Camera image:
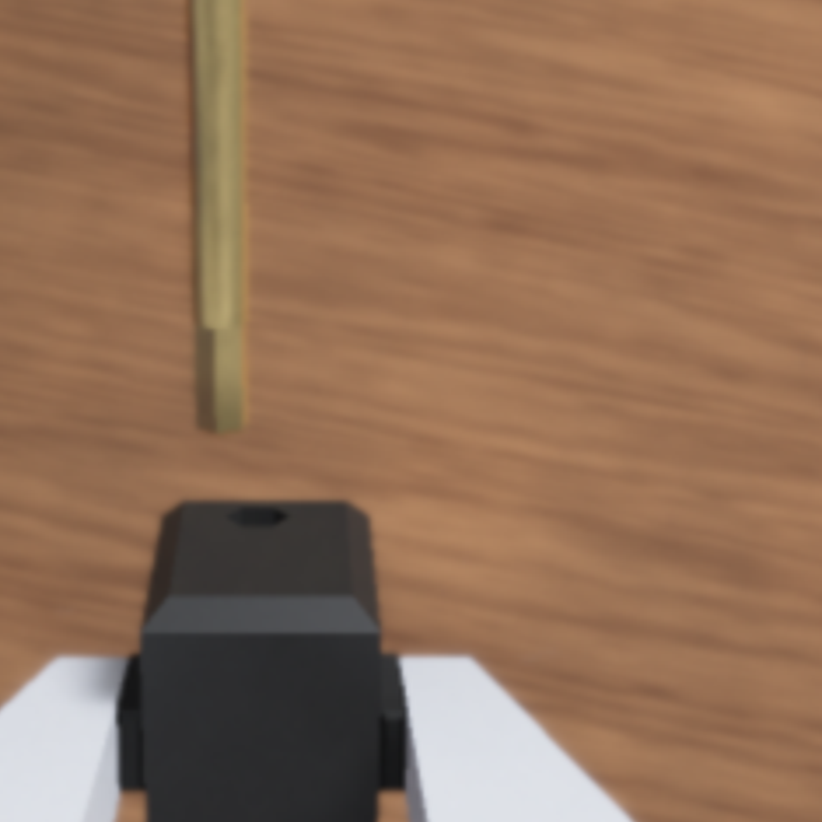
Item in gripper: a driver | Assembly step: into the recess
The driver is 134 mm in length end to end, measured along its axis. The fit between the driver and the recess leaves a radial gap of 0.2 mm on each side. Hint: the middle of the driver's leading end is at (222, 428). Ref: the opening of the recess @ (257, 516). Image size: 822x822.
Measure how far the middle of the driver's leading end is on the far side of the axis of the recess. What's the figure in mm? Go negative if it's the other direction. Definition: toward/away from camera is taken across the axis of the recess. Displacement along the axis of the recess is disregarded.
18.2

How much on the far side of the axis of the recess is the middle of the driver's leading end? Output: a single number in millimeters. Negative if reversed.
18.2

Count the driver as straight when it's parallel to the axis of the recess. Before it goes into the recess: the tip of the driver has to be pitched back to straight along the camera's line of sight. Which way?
Toward the lens

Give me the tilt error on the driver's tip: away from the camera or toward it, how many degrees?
Away from the camera, 2°

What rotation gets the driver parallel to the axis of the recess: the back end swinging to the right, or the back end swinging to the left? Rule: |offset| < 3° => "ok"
ok

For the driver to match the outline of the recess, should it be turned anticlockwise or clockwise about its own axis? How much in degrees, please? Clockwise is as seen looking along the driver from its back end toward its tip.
Hard to tell from this view: probably between 42° clockwise and 12° clockwise. I'd look again from closer, or from another side.

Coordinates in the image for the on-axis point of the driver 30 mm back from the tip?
(216, 89)

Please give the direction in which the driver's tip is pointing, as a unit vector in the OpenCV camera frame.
[0.00, 0.91, 0.42]

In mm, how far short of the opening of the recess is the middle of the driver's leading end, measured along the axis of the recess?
2.2 mm

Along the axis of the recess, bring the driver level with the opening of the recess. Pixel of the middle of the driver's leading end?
(222, 451)
